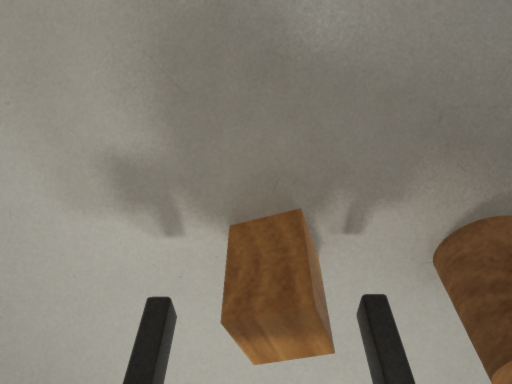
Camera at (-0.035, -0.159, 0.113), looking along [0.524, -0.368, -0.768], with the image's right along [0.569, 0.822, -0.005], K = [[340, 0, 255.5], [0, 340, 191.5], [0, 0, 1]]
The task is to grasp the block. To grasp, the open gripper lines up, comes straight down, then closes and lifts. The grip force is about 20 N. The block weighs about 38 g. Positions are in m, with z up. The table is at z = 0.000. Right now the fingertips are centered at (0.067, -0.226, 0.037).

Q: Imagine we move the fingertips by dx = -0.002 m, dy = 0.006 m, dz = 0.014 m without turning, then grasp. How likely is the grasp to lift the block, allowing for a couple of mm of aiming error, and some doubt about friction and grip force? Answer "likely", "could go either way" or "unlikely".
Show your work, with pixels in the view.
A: Open fingertips: (176, 334) and (381, 333)
Their height above the table: 0.052 m
Way in: clear.
Between the pads: nothing. They close 0.002 m short of it.
Answer: unlikely
